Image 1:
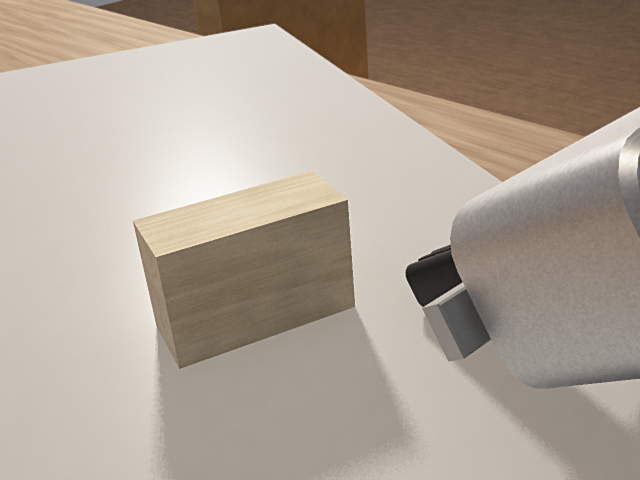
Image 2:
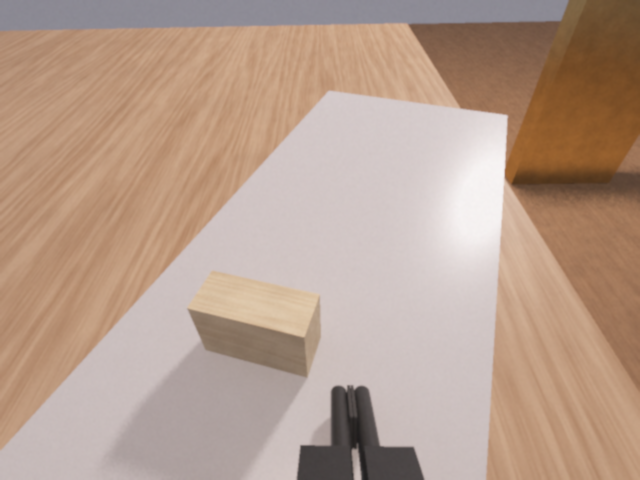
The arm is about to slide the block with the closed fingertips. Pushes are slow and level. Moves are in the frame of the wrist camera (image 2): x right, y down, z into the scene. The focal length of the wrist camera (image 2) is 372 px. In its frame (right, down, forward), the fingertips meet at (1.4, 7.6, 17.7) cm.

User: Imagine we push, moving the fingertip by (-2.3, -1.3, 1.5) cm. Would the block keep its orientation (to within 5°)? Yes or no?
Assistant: Yes
